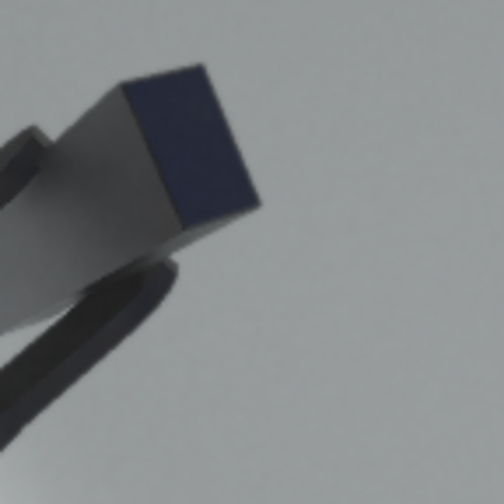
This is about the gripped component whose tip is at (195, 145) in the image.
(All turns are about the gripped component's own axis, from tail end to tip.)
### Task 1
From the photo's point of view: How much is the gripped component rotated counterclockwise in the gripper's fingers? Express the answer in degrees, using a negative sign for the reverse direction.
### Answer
-28
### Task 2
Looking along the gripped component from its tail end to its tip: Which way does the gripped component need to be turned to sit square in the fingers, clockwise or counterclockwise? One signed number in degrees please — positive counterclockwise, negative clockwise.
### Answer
-28
